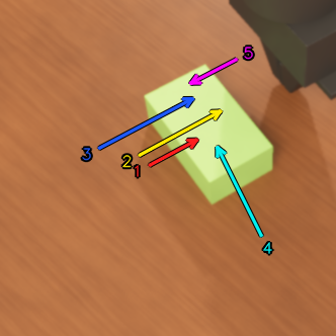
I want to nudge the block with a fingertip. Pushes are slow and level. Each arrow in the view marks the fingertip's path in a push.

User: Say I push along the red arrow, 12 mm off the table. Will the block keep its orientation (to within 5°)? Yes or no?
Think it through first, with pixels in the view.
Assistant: The push goes from (149, 165) to (196, 140).
In the view, it goes mostly right.
The center of mass is at (208, 132).
The push's line passes through the center of mass.
Pushing right, through the center of mass, slides it with almost no turn.
Answer: Yes
